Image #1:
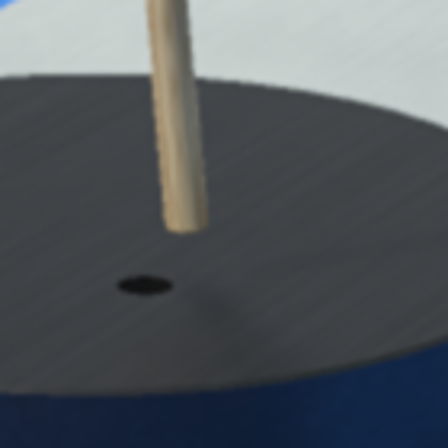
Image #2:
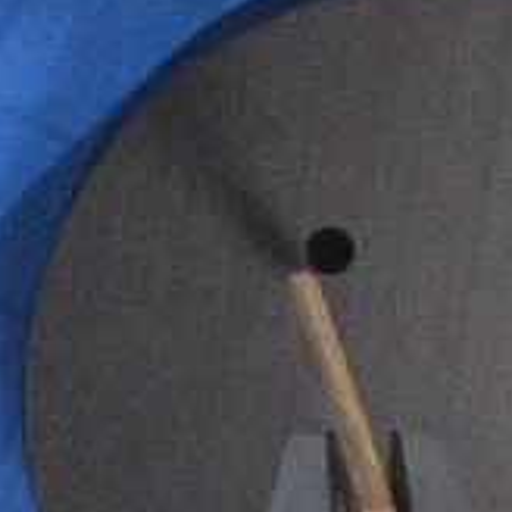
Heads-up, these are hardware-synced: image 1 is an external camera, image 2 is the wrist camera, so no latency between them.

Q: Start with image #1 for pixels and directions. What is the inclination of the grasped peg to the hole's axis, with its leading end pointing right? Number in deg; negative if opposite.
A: +5
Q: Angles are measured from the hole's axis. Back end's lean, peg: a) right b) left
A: b
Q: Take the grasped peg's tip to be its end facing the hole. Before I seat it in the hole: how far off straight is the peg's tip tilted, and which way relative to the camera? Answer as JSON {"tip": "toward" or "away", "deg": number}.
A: {"tip": "toward", "deg": 2}
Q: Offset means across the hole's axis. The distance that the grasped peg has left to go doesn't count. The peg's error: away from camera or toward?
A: Away from the camera.
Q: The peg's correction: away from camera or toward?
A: Toward the camera.
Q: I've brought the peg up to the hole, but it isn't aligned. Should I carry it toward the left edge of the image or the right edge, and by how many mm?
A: The left edge, 4.5 mm
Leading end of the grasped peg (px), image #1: [187, 227]
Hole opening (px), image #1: [145, 285]
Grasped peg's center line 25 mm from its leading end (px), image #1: [166, 4]
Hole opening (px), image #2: [330, 251]
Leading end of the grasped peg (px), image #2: [300, 289]
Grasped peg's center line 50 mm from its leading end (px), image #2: [353, 456]
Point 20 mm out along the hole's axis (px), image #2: [335, 303]
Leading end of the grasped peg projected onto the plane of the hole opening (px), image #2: [299, 273]
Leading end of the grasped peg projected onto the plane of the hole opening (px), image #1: [187, 281]
